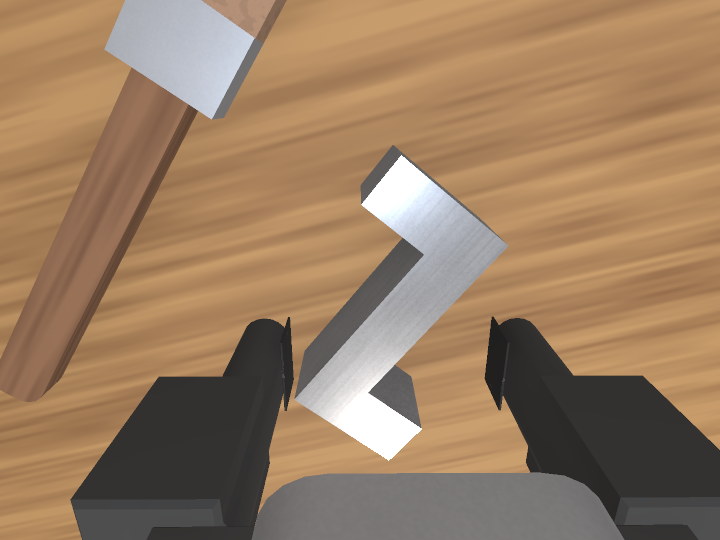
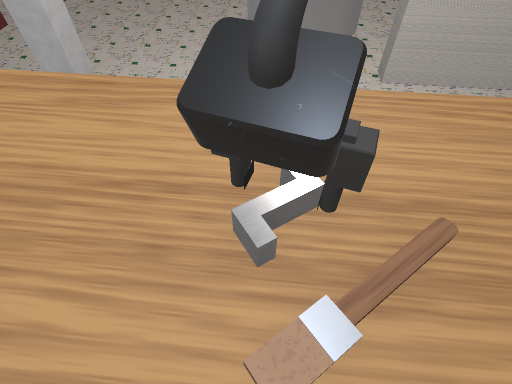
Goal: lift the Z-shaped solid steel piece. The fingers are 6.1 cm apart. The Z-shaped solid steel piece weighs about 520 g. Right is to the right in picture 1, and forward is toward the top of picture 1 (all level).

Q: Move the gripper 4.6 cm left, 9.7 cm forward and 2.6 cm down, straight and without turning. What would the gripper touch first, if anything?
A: The Z-shaped solid steel piece
